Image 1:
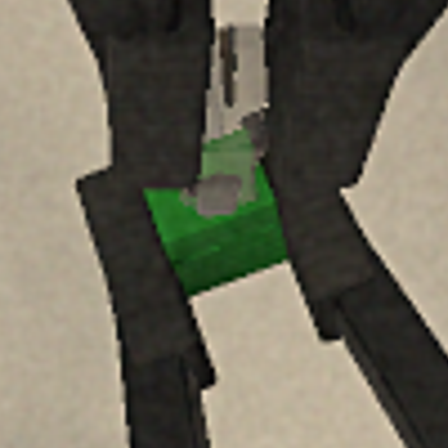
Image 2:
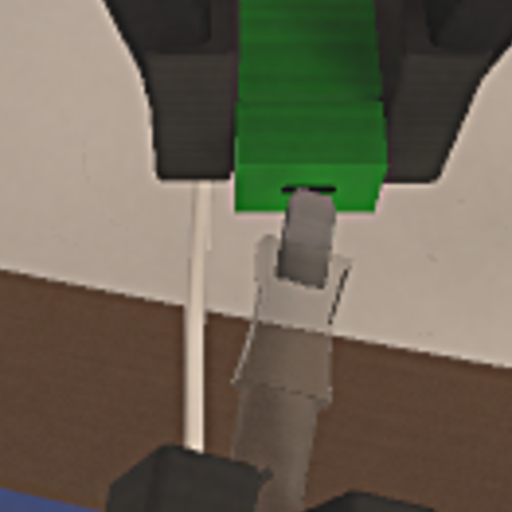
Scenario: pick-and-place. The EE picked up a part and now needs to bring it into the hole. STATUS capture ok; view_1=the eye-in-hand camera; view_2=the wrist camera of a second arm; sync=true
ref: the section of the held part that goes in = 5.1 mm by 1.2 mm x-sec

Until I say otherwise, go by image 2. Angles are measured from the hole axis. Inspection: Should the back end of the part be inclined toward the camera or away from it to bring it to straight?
The back end should be inclined 2° away from the camera.

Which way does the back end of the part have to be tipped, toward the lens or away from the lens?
Away from the lens

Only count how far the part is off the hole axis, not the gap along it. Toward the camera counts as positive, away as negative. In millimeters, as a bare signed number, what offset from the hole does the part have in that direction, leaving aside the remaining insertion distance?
5.3

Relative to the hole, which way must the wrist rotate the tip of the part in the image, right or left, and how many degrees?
Left, 10 degrees

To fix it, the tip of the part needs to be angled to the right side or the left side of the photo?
It needs to be angled to the left side.

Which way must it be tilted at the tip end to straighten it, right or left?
left
